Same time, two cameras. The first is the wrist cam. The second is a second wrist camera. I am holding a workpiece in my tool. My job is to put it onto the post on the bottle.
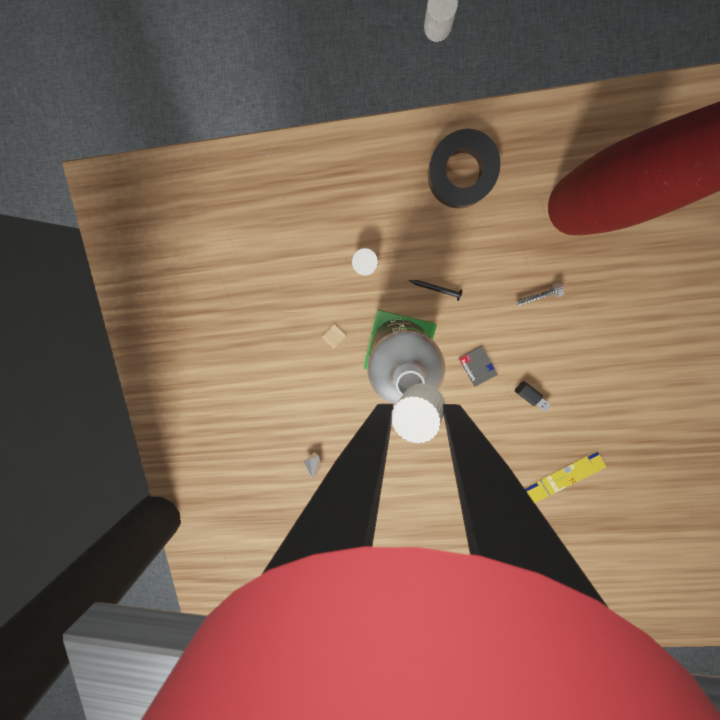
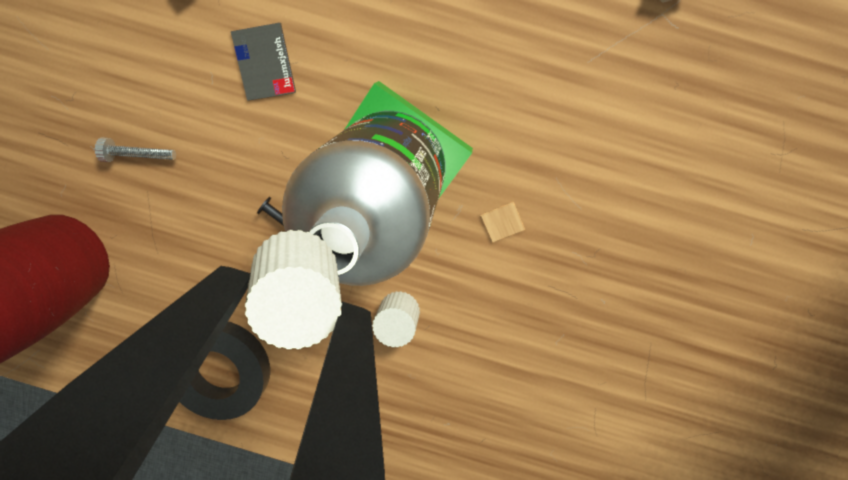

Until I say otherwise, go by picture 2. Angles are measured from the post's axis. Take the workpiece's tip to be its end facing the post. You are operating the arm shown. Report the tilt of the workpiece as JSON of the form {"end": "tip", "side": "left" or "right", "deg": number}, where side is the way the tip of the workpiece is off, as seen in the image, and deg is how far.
{"end": "tip", "side": "left", "deg": 15.7}
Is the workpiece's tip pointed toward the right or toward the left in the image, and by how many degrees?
Toward the left, 15.7°
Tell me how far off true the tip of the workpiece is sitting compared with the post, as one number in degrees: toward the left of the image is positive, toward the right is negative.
15.7°
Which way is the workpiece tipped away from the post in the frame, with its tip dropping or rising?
rising
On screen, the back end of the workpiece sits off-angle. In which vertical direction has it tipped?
Down
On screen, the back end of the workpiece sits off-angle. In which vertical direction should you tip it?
Up
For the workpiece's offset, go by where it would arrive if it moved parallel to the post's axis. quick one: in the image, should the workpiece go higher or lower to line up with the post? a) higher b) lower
b
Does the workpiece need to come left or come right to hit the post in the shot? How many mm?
Right, 3.1 mm
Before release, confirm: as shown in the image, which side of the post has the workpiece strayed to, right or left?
Left
